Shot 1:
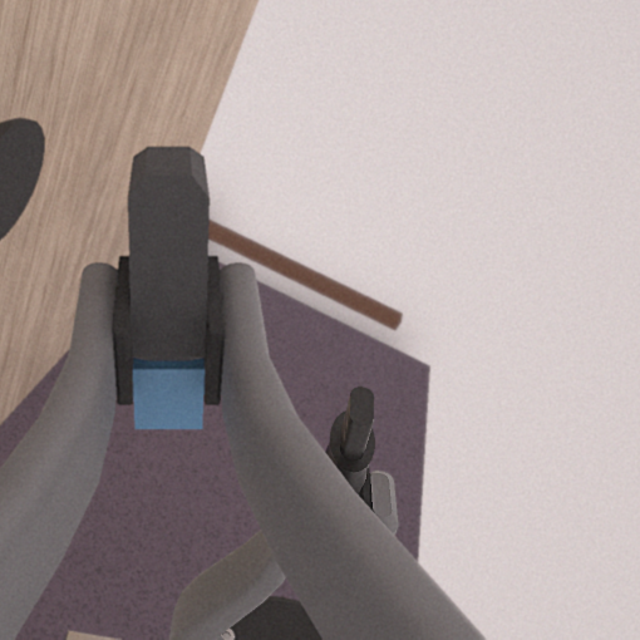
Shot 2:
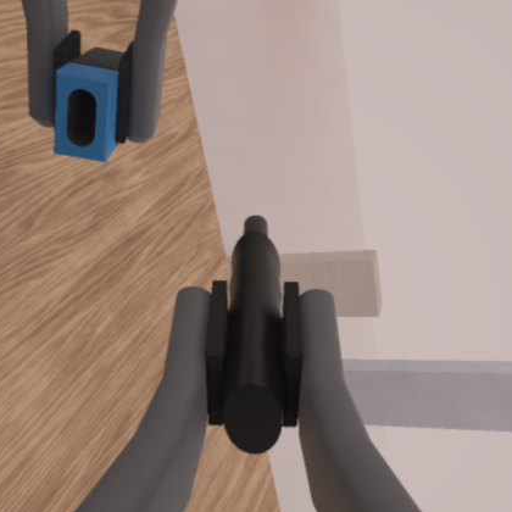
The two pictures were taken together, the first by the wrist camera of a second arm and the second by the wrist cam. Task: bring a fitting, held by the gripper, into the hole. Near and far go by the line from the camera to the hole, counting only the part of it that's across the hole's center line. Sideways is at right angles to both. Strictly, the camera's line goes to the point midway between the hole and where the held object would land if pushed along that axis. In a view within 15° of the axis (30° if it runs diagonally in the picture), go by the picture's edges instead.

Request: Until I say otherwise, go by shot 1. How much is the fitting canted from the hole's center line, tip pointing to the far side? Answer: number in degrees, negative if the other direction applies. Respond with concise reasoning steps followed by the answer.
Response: Tip at (362, 405)
10 mm back along its center line: (351, 442)
If it were straight, that would be at (353, 450)
The difference has a component of 7.1 px to the far side
At about 3.91 px/mm, that's 7.1 / 3.91 = 1.8 mm
Its rear end leans asin(1.8 / 10) = 10° that way, so its tip points to the near side
Answer: -10

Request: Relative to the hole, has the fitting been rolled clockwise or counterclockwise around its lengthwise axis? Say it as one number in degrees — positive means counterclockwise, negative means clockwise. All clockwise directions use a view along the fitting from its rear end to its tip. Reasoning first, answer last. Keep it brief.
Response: Across its tip, its midline runs from (350, 403) to (373, 407)
Matched to the hole, that would run from (350, 405) to (373, 405)
So it's rolled about 14° counterclockwise
Answer: 14

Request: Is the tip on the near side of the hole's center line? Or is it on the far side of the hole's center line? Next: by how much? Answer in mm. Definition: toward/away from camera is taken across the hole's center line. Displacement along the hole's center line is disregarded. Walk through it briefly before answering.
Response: Shot 1: tip at (362, 405), hole at (168, 398)
Shot 2: tip at (256, 236), hole at (81, 118)
Let g be the gap along the axis, d the offset away from shot 1's camera, and s the offset to the right in shot 1
s ≈ 29.4 mm
In shot 1 it looks 1.1 mm out along the axis: 0.78 g - 0.62 d + 0.12 s = 1.1
In shot 2 it looks -7.0 mm out along the axis: 0.3 g + 0.62 d - 0.72 s = -7.0
Solving: g = 10.9 mm, d = 17.6 mm
Answer: Far side, 17.6 mm

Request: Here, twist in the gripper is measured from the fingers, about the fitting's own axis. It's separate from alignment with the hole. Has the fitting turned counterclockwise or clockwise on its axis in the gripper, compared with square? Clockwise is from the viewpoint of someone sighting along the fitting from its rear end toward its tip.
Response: Counterclockwise

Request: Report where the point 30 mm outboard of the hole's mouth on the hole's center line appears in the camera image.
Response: (168, 540)

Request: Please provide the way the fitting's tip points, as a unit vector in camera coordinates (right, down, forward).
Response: [0.00, -0.75, -0.66]

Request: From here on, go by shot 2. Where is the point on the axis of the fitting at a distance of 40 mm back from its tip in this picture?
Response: (252, 410)

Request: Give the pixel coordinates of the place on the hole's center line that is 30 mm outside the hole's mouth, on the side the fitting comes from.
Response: (33, 167)

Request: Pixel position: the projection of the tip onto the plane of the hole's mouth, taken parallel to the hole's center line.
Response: (255, 214)

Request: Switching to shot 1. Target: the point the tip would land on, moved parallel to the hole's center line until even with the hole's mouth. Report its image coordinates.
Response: (372, 351)
